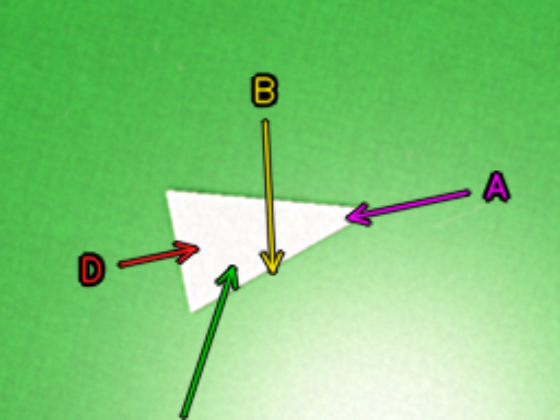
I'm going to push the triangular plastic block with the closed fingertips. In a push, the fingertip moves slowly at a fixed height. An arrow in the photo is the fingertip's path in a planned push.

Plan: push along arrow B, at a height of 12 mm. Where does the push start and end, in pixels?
From (265, 121) to (272, 270)

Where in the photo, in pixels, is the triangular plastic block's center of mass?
(244, 239)

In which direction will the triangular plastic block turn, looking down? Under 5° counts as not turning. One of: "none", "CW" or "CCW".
CW
